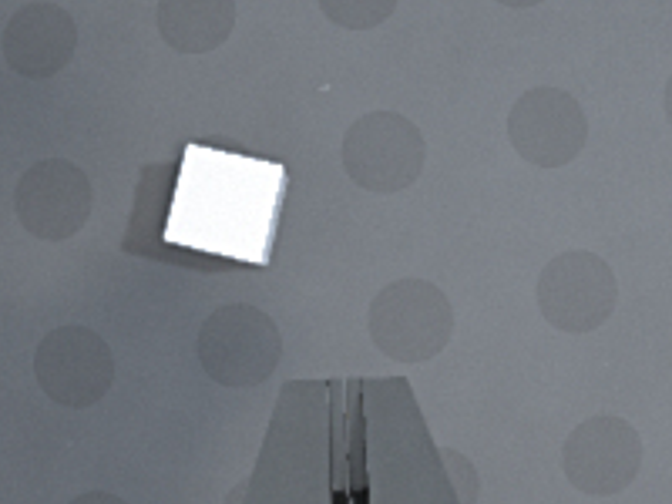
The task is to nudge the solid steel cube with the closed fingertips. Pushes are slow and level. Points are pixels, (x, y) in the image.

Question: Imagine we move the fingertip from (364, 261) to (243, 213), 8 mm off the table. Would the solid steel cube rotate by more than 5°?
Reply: No.
